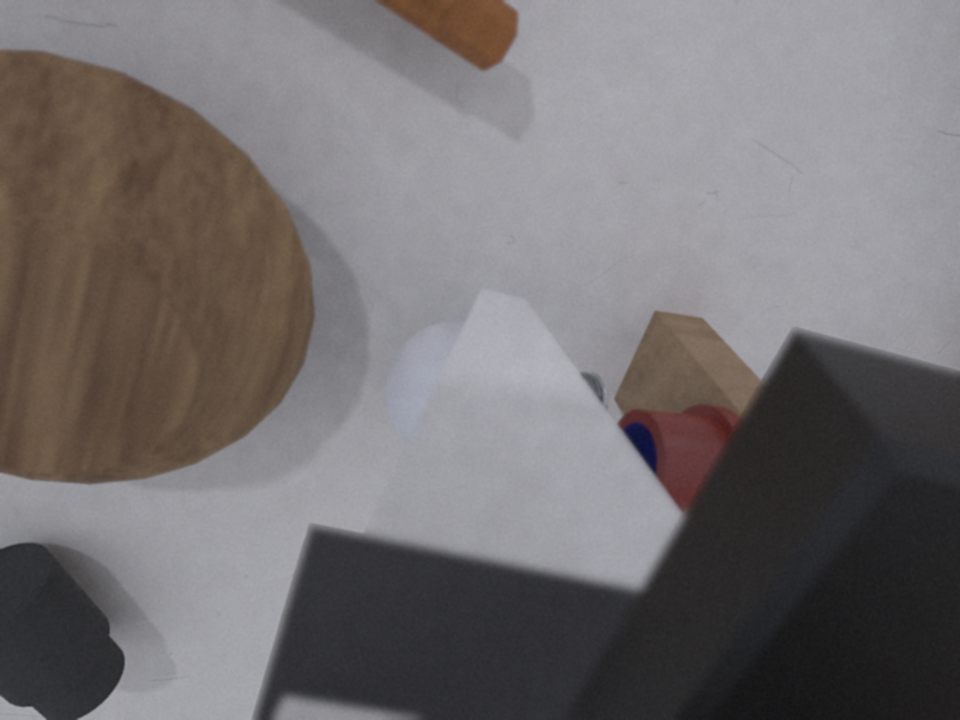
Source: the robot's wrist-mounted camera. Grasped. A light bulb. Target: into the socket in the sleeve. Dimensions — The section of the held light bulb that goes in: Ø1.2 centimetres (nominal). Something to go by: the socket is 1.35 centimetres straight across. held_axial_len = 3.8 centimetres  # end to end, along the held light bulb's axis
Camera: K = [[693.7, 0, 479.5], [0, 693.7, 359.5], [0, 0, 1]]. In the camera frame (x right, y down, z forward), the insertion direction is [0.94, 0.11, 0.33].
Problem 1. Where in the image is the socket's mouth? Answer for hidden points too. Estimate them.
(634, 461)
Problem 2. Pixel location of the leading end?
(592, 405)
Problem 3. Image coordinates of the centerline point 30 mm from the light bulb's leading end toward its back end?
(436, 389)
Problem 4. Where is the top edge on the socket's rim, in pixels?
(637, 421)
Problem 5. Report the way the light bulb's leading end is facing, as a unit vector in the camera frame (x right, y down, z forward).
[0.94, 0.11, 0.32]
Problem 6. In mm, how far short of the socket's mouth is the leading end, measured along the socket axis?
3 mm
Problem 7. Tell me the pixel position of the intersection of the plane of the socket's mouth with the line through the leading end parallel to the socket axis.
(606, 406)
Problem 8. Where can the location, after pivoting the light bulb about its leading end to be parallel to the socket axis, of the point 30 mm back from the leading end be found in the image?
(436, 389)
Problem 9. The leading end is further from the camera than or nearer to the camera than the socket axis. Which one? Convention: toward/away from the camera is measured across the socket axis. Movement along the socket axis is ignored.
further
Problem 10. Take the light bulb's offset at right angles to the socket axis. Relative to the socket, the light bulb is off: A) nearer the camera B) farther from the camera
B
